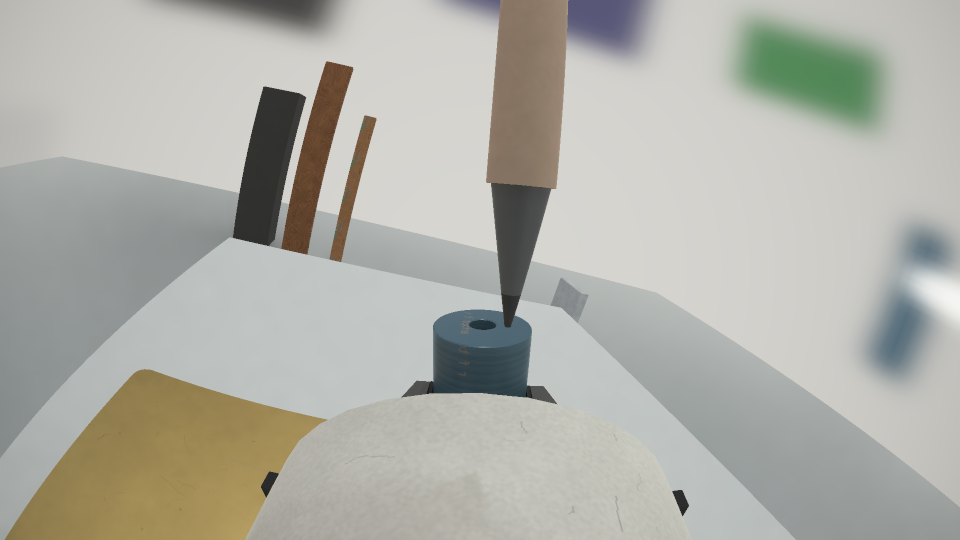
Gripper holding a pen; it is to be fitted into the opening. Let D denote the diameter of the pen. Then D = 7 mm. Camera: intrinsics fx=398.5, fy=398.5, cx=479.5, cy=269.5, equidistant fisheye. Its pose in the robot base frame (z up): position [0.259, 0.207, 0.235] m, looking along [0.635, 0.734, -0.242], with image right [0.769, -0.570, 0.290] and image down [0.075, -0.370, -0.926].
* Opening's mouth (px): [482, 324]
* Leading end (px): [507, 326]
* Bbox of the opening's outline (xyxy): [469, 319, 496, 329]
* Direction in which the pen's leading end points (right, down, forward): [-0.08, 0.98, 0.21]
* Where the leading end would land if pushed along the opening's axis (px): [494, 496]
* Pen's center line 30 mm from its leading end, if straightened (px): [521, 36]
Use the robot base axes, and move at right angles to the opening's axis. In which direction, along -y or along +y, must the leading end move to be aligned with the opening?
+y
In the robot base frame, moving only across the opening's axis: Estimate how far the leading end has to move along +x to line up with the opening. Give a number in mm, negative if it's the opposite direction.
37
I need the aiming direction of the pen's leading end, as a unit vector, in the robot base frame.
[0.14, -0.17, -0.98]
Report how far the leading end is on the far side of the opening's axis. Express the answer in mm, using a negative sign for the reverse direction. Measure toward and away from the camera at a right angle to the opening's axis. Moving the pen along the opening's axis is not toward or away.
-64
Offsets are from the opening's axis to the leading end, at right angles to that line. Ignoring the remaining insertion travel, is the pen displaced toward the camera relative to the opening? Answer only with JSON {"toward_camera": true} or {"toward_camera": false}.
{"toward_camera": true}
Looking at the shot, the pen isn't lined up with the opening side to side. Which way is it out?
Right
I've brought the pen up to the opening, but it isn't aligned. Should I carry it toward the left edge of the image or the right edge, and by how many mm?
The left edge, 4 mm
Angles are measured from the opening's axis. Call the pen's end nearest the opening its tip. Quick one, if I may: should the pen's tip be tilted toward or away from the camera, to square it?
Away
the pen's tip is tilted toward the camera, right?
yes
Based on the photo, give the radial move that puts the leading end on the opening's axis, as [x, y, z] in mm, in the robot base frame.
[37.4, 52.1, -0.9]
